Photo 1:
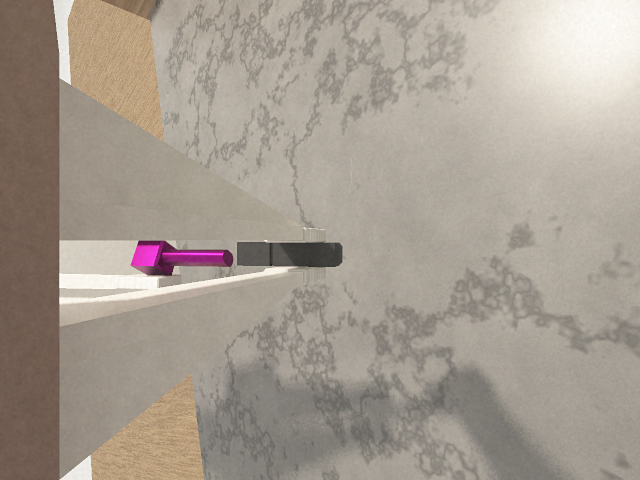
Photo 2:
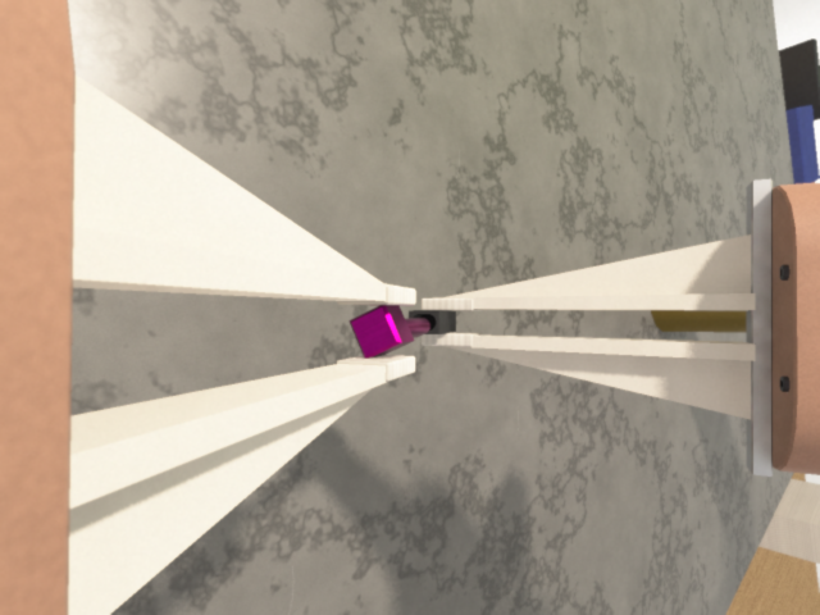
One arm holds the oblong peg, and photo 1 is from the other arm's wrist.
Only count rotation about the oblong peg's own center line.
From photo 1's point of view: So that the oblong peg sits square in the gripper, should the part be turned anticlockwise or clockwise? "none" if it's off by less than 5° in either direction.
Anticlockwise
